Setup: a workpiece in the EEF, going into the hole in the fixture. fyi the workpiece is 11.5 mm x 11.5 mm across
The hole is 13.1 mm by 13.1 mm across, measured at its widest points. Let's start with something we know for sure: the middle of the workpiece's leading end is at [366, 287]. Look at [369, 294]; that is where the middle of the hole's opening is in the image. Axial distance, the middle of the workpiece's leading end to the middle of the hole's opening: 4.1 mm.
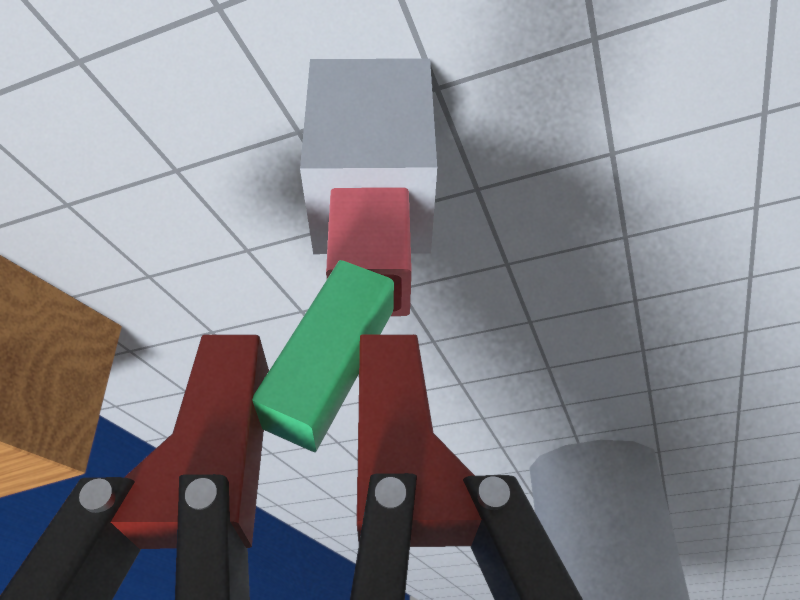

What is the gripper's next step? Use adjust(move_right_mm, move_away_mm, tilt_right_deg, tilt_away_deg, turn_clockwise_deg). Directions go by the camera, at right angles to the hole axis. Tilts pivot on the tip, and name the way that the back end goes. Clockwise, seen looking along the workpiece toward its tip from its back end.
adjust(0.7, 8.1, 25, -1, -1)
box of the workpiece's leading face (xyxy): [337, 258, 394, 314]
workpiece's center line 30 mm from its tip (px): [289, 417]
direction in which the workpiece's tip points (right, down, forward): [0.41, -0.75, 0.52]
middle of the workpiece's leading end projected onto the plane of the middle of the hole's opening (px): [366, 270]
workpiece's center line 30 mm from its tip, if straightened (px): [364, 433]
